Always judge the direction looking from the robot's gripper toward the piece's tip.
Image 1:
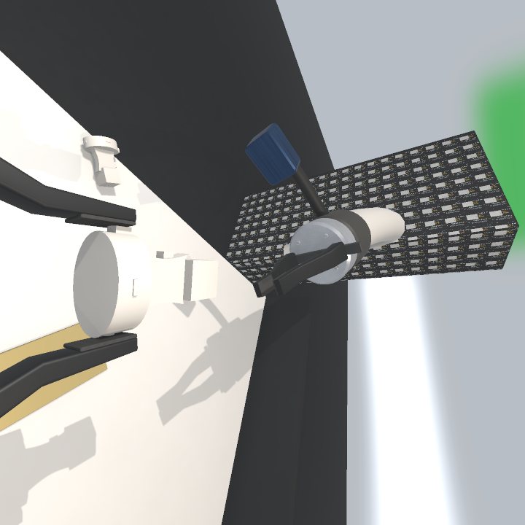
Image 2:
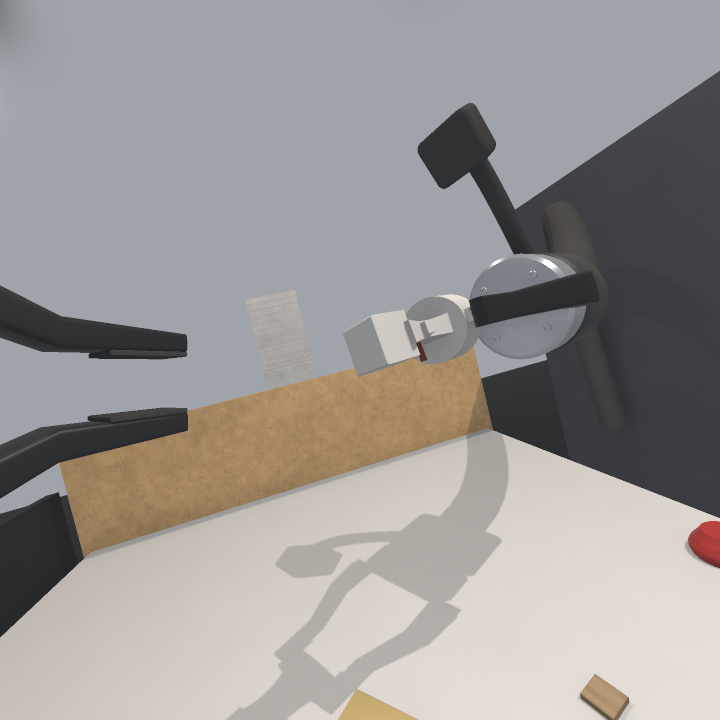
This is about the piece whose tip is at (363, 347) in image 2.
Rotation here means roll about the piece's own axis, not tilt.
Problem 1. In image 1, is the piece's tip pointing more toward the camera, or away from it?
Away
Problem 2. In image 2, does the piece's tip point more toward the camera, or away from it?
Toward
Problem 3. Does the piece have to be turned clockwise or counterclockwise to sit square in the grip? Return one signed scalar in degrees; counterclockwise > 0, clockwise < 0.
7.0
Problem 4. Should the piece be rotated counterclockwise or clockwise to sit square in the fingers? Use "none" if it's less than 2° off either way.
Counterclockwise
